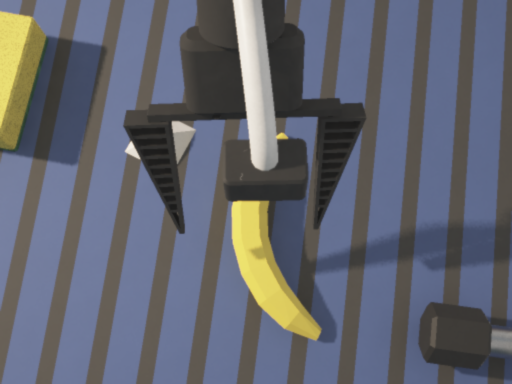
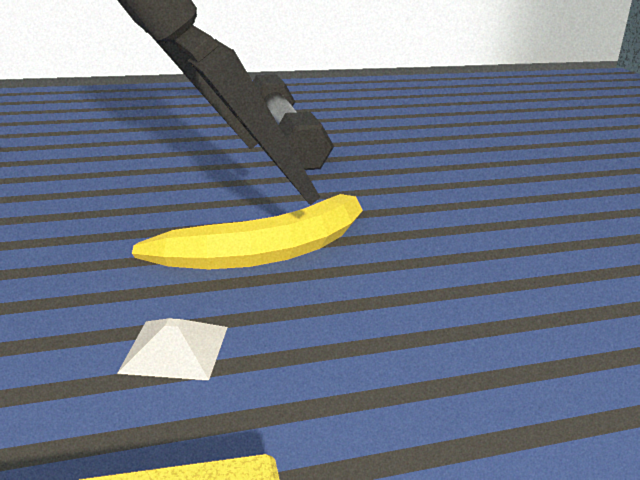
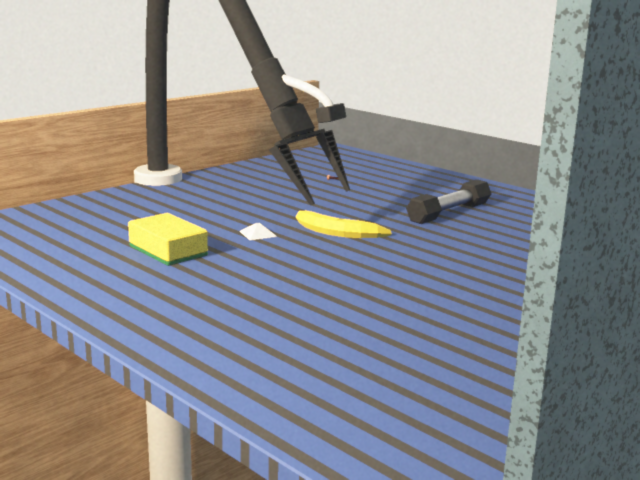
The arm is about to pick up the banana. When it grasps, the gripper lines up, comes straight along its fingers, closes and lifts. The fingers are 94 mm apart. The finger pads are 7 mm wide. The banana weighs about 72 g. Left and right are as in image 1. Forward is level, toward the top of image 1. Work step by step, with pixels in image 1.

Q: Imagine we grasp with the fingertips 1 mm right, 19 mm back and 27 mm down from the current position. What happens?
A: Open fingertips: (189, 259) and (310, 255)
Their height above the table: 33 mm
Way in: clear.
Between the pads: nothing. They close 7 mm short of it.
Answer: The fingers miss it, and close on air.
